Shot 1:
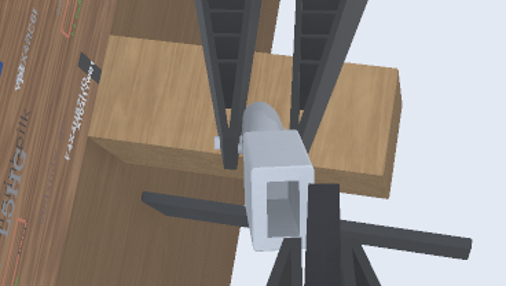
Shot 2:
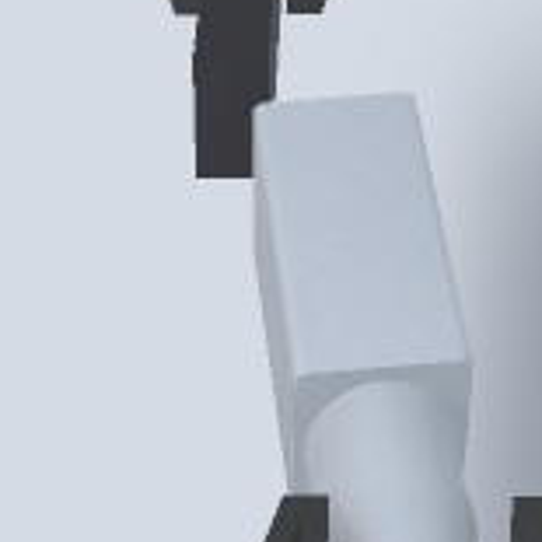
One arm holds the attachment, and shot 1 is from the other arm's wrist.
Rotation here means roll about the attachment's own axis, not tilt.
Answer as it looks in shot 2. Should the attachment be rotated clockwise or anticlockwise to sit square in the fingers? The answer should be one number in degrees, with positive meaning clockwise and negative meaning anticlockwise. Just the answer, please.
-1
